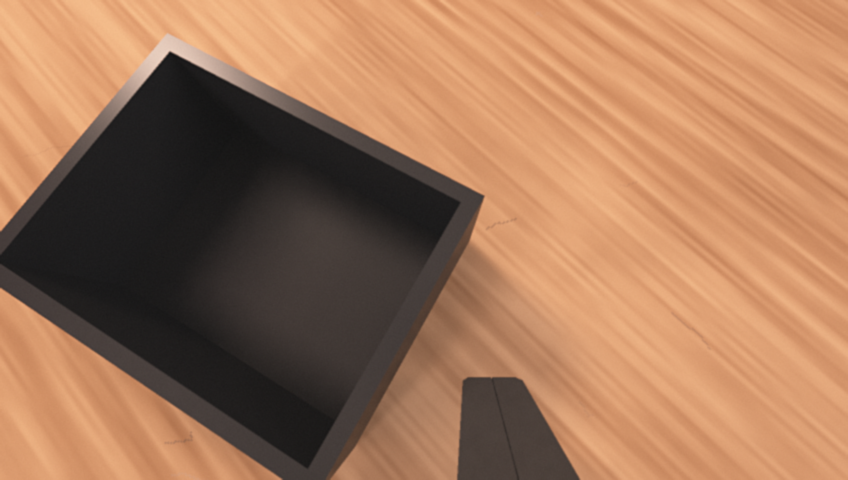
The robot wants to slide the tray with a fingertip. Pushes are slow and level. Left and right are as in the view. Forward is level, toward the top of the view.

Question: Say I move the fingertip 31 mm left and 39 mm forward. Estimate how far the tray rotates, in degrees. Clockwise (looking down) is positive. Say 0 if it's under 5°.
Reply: -17

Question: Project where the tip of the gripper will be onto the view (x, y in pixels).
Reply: (363, 223)

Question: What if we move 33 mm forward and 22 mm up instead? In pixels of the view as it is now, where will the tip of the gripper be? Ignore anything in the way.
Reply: (499, 222)

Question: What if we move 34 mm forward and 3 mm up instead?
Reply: (487, 239)

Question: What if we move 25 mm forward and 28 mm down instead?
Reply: (475, 291)

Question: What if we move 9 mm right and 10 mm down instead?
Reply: (520, 379)
